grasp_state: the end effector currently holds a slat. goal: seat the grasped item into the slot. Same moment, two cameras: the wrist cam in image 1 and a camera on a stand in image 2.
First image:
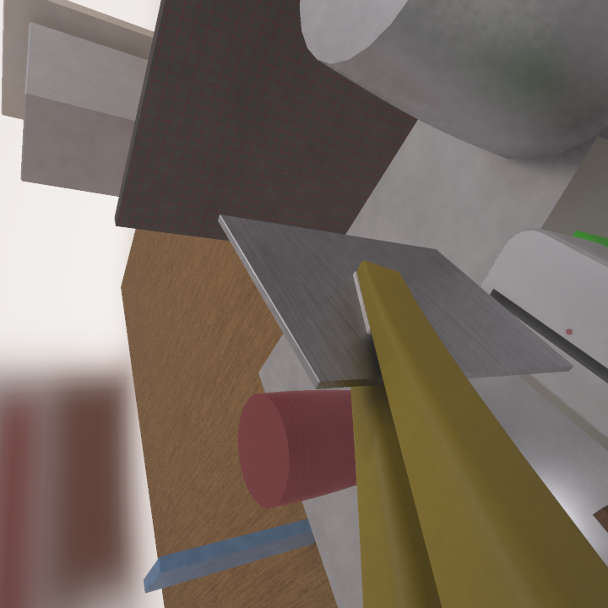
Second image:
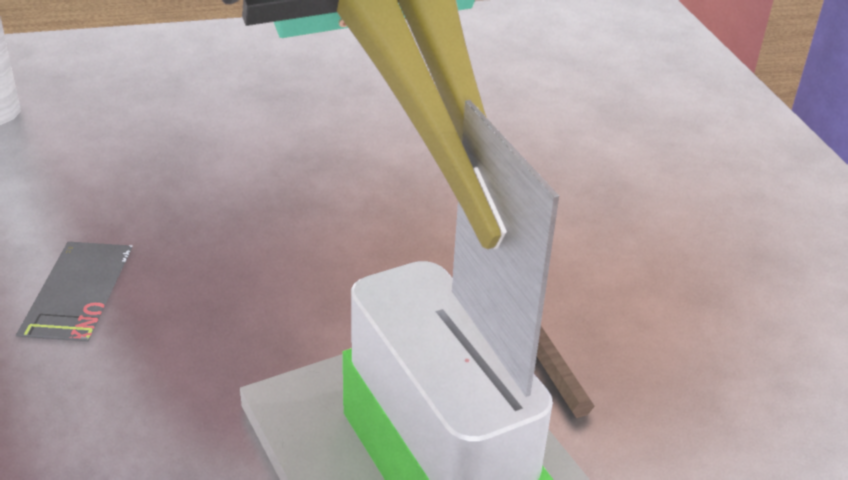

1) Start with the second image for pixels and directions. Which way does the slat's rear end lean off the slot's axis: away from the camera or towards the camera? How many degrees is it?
0 deg

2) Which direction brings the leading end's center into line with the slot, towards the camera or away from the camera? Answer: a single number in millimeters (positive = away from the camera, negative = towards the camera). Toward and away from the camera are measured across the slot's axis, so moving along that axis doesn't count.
16

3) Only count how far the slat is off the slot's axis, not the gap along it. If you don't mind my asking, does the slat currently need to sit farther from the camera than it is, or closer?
farther

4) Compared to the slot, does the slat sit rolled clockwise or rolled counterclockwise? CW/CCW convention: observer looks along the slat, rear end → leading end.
Clockwise
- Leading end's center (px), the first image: [493, 301]
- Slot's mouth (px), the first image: [561, 342]
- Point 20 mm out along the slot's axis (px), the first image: [528, 343]
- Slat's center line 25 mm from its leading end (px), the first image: [444, 297]
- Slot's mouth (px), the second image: [476, 357]
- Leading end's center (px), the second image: [488, 340]
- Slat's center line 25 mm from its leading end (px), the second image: [493, 292]
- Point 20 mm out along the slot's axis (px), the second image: [480, 321]
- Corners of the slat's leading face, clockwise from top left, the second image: [452, 292], [456, 291], [529, 394], [524, 396]
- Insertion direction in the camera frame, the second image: [-0.03, 0.79, 0.61]
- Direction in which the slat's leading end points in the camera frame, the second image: [-0.03, 0.79, 0.61]
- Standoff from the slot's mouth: 25 mm
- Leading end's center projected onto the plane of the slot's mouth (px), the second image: [484, 385]
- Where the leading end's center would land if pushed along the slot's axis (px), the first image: [534, 304]

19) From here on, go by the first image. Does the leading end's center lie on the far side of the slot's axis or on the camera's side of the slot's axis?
Far side
